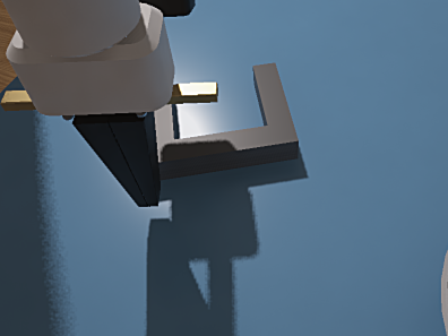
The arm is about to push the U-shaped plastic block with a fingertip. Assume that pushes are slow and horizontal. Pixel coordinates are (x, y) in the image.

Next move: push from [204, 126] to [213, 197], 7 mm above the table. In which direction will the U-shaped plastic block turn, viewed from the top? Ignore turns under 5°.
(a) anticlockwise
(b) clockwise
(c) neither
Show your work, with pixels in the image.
In the image, it goes mostly down.
The center of mass is at [220, 126].
The push's line passes left of the center of mass.
Pushing down, left of the center of mass, turns it counterclockwise.
Answer: a
